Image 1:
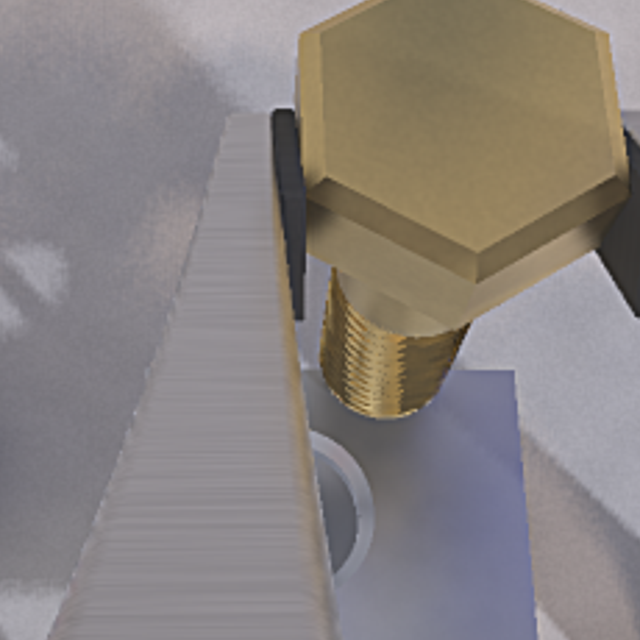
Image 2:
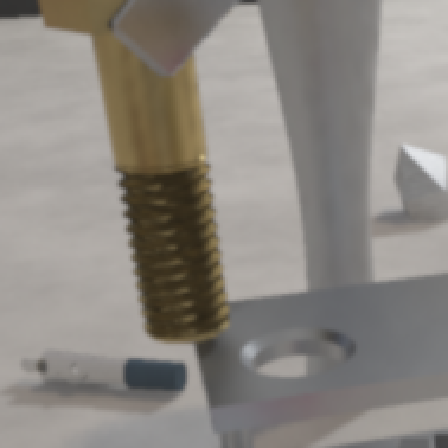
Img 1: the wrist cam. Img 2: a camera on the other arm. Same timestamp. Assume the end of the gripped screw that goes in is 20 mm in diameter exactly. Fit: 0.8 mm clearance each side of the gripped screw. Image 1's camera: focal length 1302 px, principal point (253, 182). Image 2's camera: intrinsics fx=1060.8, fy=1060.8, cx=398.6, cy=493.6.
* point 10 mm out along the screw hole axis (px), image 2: (294, 308)
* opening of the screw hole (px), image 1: (286, 513)
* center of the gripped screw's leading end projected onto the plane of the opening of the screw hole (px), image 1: (380, 363)
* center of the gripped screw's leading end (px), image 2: (187, 327)
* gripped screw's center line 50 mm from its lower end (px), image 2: (151, 97)
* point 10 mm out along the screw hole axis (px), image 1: (289, 498)
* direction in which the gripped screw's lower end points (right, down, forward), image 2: [0.04, 0.85, 0.53]
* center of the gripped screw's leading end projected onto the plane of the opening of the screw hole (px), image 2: (189, 339)
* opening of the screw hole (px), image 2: (298, 351)
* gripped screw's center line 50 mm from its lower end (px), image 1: (424, 224)
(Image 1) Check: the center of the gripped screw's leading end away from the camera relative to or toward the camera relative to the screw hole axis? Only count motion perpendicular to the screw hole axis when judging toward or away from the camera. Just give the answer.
away
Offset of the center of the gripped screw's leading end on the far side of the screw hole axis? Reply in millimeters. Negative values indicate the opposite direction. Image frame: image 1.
25.8
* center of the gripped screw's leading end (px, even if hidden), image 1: (382, 357)
